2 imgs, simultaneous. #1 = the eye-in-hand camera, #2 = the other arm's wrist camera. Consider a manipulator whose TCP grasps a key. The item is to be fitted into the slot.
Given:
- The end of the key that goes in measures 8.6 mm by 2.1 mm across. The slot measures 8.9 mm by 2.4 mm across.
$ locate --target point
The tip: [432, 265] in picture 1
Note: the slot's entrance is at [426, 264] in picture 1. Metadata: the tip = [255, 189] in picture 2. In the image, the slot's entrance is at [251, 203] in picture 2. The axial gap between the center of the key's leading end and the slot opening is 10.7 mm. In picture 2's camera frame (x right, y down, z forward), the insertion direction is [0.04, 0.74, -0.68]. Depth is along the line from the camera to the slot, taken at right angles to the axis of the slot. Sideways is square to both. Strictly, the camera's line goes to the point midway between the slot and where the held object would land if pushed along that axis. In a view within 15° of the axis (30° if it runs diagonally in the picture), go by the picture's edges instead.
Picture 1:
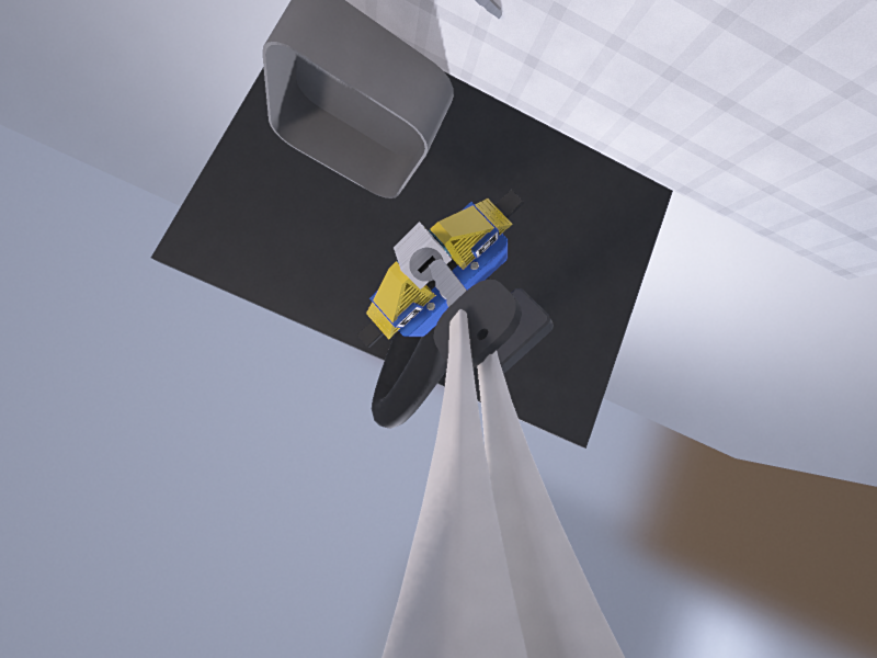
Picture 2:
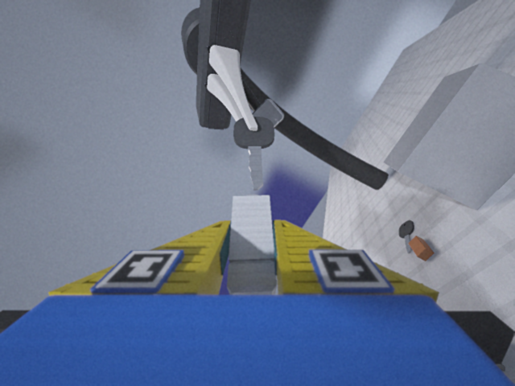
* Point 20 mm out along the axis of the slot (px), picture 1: [434, 278]
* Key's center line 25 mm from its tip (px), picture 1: [453, 293]
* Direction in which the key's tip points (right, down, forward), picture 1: [-0.29, -0.51, 0.81]
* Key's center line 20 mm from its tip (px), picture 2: [254, 161]
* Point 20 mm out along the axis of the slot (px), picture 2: [251, 176]
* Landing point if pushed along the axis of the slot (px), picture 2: [256, 204]
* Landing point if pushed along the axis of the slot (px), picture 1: [428, 258]
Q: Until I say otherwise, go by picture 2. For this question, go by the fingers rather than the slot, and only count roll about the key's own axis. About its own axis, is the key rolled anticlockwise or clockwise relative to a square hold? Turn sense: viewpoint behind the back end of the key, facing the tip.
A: Clockwise
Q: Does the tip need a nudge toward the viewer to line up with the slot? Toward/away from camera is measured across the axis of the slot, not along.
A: Yes
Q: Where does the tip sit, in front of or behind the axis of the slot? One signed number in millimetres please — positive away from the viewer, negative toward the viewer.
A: 1.2
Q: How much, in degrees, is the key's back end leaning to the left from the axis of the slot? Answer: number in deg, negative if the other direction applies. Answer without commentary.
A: 0
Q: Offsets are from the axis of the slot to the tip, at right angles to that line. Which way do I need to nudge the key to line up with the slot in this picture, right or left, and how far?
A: Left, 2.4 mm
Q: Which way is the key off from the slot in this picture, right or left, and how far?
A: Right, 2.4 mm
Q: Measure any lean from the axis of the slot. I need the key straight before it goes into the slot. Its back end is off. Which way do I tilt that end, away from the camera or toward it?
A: Away from the camera.
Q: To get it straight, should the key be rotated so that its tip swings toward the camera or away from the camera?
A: Toward the camera
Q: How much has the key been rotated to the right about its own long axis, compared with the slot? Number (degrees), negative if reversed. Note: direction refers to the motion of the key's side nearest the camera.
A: 0
